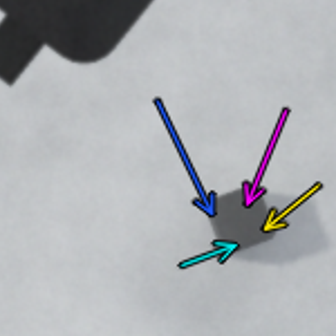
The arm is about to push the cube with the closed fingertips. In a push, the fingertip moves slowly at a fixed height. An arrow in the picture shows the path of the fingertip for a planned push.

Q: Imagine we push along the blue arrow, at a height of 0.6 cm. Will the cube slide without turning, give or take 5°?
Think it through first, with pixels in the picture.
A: The push goes from (157, 100) to (211, 213).
In the picture, it goes mostly down.
The center of mass is at (240, 220).
The push's line passes left of the center of mass.
Pushing down, left of the center of mass, turns it counterclockwise.
Answer: No.
